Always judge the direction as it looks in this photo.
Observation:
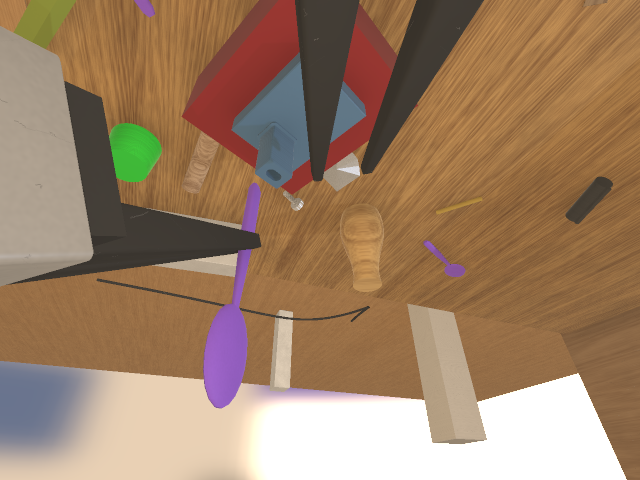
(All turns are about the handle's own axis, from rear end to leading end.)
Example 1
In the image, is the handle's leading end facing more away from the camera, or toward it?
away
